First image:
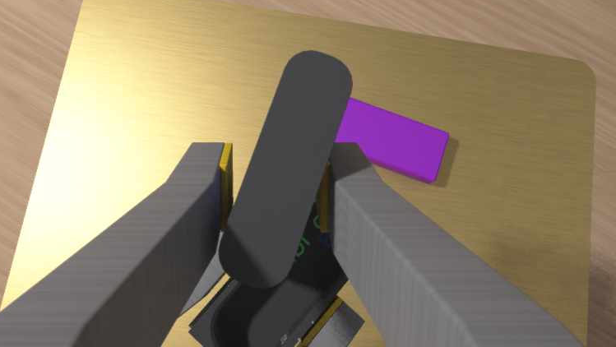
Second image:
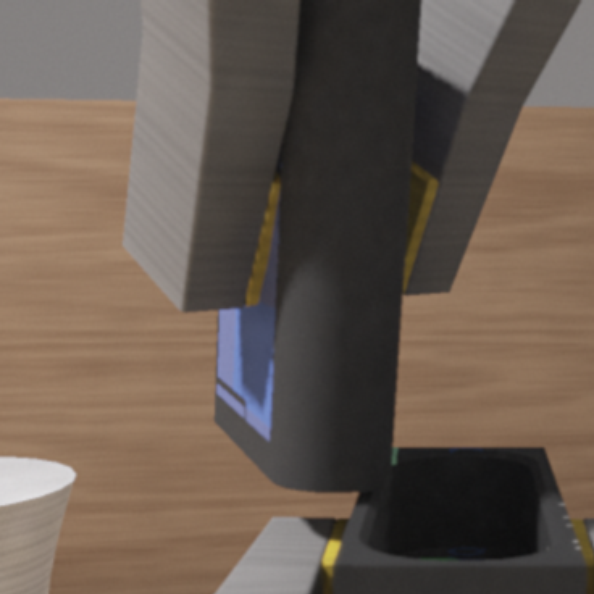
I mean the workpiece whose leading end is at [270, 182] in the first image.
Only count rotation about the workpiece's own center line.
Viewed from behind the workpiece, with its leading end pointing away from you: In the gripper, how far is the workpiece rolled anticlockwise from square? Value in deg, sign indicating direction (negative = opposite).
-20

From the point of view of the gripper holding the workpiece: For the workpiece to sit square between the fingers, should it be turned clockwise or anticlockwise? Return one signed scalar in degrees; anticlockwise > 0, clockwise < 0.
+20

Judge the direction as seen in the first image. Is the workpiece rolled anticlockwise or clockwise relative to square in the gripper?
clockwise

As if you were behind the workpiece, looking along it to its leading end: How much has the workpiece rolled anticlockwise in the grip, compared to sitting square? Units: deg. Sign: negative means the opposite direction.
-20
